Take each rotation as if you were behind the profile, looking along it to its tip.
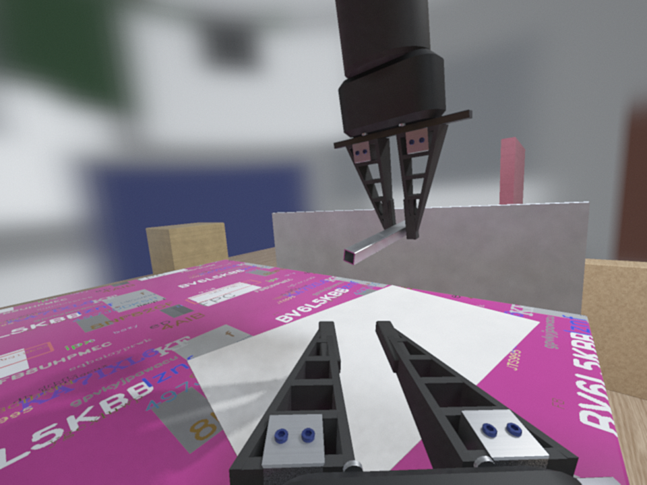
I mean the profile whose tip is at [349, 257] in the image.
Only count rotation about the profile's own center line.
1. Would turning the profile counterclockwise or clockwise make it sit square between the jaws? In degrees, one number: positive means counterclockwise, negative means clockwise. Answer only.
-16
